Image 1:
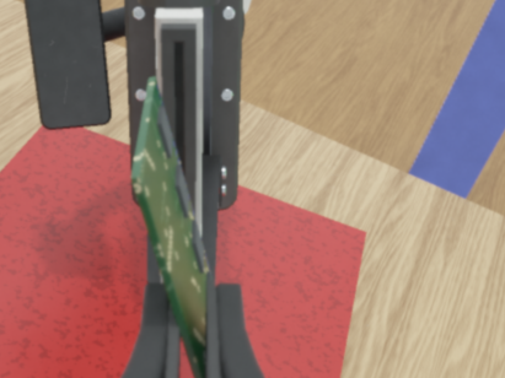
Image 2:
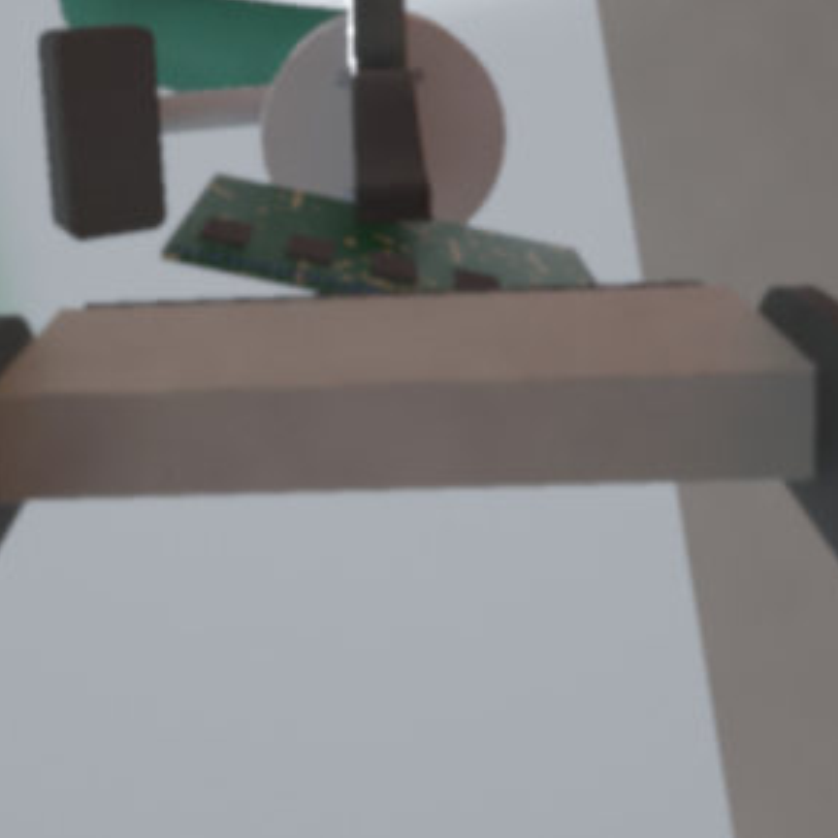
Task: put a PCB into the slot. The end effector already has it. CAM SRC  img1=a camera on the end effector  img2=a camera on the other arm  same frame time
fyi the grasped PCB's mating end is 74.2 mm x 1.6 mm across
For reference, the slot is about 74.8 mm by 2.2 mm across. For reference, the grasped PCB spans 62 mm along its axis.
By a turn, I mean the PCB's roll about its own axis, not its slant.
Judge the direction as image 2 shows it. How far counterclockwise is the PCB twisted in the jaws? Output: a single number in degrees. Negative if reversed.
-15

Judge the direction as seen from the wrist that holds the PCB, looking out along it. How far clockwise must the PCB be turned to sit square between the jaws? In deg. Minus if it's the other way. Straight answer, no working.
+15

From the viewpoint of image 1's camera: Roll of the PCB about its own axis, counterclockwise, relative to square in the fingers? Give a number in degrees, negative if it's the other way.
+15

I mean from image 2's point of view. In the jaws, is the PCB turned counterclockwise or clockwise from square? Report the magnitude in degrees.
clockwise, 15°
